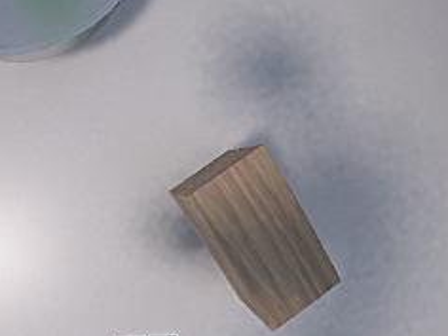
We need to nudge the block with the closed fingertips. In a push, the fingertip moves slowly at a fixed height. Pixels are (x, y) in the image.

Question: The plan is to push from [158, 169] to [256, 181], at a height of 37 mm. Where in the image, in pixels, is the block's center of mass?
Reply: [249, 232]

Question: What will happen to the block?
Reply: It slides, and turns clockwise by about 30° (seen from above).
